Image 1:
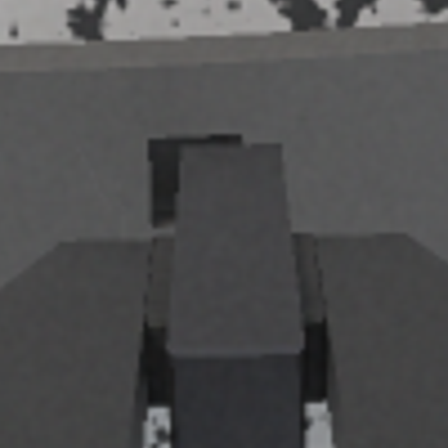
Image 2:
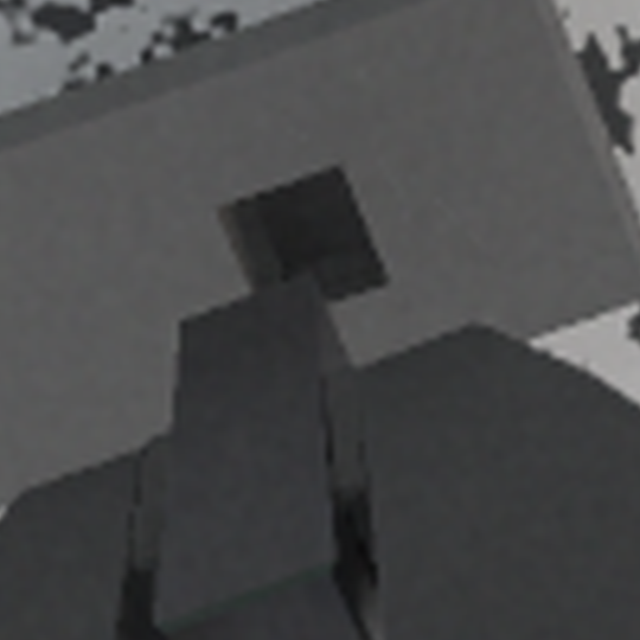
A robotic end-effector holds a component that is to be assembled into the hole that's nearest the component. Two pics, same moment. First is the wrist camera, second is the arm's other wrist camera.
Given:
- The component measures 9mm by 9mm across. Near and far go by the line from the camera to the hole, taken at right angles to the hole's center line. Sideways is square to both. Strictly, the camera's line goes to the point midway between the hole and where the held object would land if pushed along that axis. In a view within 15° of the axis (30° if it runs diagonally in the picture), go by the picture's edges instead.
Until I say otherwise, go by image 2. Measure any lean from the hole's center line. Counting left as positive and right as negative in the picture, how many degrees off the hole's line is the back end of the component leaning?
-6°
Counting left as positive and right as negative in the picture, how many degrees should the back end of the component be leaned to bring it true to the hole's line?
6°
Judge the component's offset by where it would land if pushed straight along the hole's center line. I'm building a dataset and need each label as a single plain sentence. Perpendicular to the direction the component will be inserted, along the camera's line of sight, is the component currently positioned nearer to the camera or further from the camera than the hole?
It is positioned further from the camera.
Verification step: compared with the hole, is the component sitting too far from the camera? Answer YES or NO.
YES
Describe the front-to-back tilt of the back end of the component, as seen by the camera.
Leaning toward the camera
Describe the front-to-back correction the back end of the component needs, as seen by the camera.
Leaning away from the camera
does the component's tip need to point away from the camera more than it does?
no
